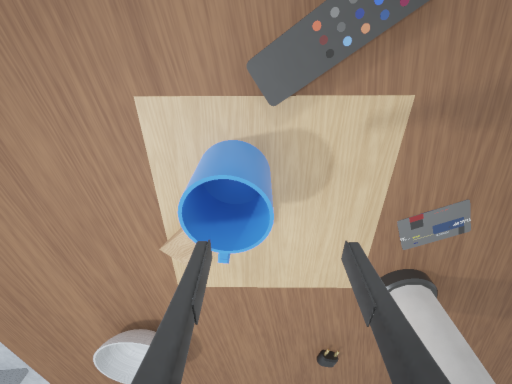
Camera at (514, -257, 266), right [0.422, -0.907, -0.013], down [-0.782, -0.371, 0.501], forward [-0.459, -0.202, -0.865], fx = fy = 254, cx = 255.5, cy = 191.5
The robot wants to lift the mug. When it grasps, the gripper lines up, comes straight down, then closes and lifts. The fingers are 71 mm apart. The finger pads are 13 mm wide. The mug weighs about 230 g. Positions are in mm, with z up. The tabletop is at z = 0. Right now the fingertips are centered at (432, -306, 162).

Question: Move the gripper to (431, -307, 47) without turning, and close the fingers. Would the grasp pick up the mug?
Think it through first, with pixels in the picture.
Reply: Open fingertips: (232, 163) and (308, 164)
Their height above the table: 47 mm
Way in: a finger hits the mug at (227, 176).
Answer: No

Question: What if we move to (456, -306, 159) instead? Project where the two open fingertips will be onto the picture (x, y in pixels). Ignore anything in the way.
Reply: (229, 211) and (369, 212)

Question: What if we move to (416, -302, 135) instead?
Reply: (204, 234) and (312, 234)

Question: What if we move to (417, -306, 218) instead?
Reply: (174, 377) and (362, 379)

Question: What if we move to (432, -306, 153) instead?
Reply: (214, 237) and (338, 238)
